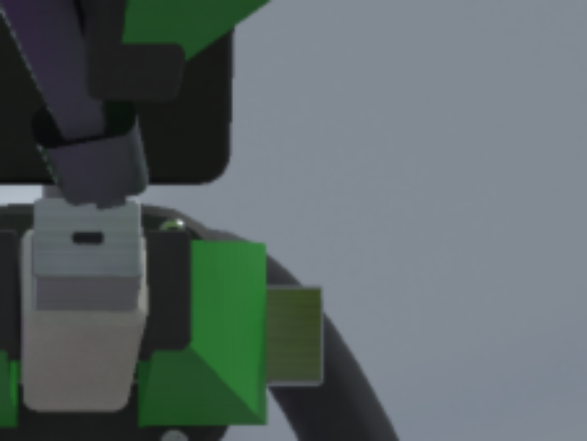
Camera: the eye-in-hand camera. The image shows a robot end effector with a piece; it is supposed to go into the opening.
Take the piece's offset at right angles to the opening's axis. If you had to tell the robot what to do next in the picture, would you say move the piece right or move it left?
I'd say move it left.
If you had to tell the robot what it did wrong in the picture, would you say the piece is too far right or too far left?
I'd say it's too far right.
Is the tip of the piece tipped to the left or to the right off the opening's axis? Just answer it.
Right
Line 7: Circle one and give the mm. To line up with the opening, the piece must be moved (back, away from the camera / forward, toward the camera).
Back, away from the camera, 0.9 mm
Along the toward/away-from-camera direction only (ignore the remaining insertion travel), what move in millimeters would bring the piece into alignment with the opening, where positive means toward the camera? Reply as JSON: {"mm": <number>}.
{"mm": -0.9}
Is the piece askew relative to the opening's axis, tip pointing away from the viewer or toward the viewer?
Away
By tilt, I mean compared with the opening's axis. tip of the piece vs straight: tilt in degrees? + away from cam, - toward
+17°
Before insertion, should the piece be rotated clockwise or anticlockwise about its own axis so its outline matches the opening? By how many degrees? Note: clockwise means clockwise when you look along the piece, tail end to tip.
7 degrees clockwise
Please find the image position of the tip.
[111, 202]
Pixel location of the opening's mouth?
[88, 237]
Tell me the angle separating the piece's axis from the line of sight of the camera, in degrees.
16
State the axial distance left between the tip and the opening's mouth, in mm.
10.3
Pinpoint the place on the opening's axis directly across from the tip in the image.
[92, 192]
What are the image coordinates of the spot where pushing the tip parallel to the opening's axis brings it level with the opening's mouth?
[105, 246]
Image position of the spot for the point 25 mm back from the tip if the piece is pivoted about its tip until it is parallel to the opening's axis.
[129, 59]
